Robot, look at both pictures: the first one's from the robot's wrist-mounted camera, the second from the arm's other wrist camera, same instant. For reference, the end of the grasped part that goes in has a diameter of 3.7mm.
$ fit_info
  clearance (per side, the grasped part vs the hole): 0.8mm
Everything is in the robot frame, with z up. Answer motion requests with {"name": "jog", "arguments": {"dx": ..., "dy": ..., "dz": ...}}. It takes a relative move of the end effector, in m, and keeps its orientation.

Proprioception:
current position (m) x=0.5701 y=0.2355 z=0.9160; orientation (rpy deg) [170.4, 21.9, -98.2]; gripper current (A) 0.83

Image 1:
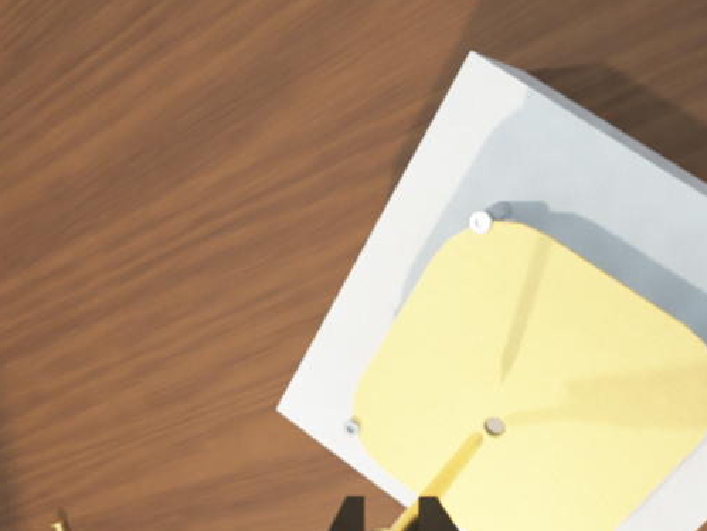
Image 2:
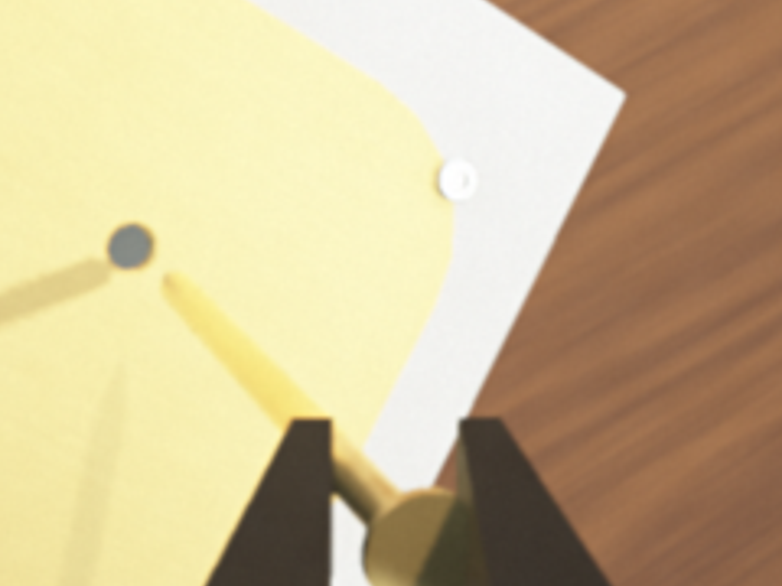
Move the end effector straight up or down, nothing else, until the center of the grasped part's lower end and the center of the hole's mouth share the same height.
{"name": "jog", "arguments": {"dx": 0.0000, "dy": 0.0000, "dz": -0.0093}}

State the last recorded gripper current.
0.83 A
